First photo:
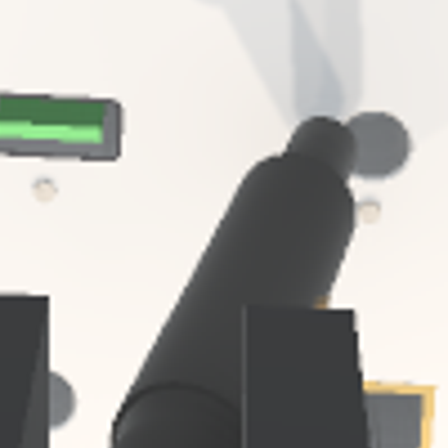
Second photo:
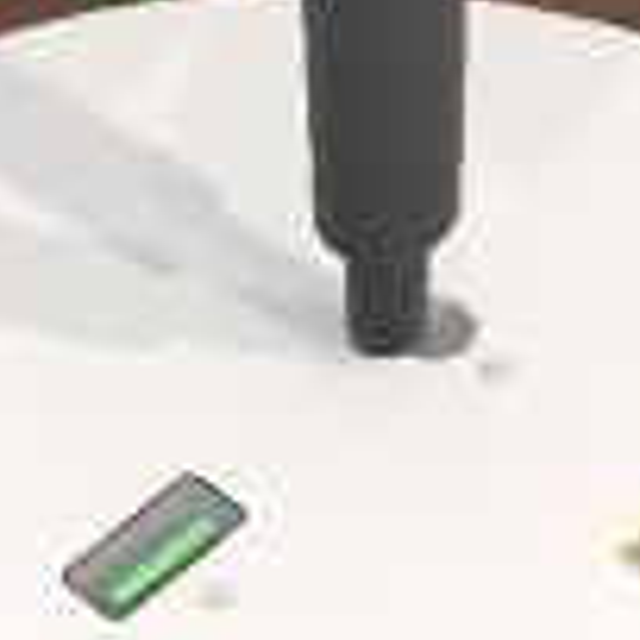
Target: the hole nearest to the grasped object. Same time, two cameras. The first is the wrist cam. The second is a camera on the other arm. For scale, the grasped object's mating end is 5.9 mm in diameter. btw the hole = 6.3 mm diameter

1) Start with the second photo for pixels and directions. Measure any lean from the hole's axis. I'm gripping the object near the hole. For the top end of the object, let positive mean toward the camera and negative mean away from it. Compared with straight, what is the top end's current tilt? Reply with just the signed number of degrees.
10

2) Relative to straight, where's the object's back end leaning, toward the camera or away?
It's leaning toward the camera.

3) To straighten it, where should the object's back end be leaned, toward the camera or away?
It should be leaned away from the camera.

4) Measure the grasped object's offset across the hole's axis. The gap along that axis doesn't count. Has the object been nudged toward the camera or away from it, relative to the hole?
Toward it

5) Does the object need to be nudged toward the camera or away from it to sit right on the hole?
Away from it

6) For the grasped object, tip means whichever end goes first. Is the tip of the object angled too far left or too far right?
Too far right

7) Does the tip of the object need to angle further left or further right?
Further left

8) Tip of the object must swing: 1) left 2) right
1

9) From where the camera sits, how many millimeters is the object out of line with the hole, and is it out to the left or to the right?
3 mm, to the left

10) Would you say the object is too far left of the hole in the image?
Yes

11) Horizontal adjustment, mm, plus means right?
3 mm
